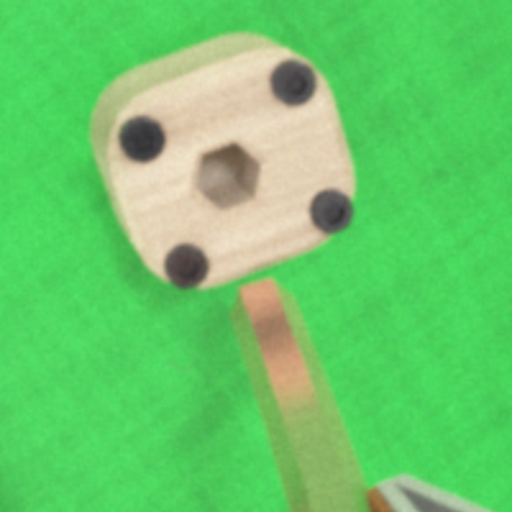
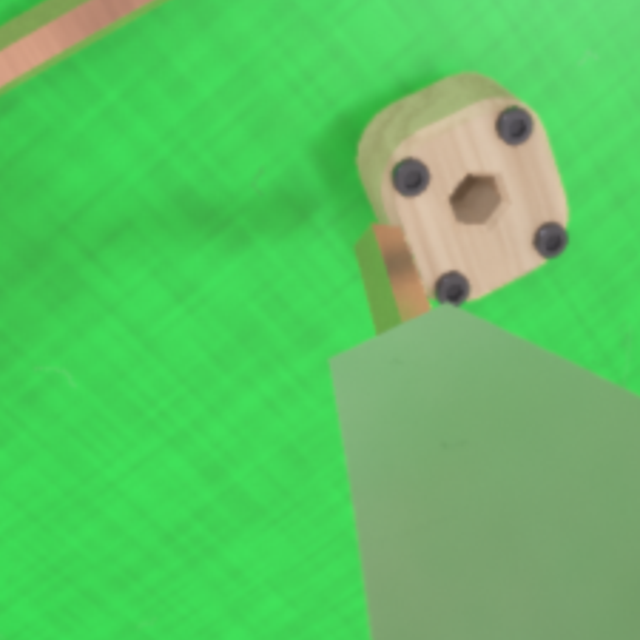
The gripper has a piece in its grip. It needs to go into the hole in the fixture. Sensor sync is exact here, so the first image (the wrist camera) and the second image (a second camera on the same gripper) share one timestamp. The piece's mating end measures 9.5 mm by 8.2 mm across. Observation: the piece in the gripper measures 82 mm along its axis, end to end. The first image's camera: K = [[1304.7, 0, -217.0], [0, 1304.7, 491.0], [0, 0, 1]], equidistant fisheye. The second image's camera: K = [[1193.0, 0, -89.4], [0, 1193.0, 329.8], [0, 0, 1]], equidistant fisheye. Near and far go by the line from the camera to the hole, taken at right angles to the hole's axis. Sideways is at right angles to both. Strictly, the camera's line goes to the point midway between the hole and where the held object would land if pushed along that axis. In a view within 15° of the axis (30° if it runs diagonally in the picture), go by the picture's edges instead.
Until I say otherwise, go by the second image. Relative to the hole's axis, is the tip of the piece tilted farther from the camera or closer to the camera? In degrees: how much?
10 deg farther

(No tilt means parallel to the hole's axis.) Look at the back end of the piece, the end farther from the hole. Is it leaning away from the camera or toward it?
Toward it

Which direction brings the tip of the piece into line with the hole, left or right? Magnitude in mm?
17 mm right

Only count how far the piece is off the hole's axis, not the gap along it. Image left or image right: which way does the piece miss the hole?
Image left

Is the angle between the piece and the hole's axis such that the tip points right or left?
Right
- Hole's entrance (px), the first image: x=230, y=179
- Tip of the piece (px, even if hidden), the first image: x=261, y=304
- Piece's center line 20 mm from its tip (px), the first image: x=290, y=386
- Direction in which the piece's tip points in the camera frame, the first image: [0.11, -0.64, 0.76]
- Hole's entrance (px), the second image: x=477, y=202
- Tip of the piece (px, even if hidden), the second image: x=381, y=248
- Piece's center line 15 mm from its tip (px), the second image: x=393, y=285
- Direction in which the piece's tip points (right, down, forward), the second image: [0.24, -0.43, 0.87]
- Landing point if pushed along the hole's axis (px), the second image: x=377, y=242
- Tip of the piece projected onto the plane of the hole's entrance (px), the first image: x=256, y=299
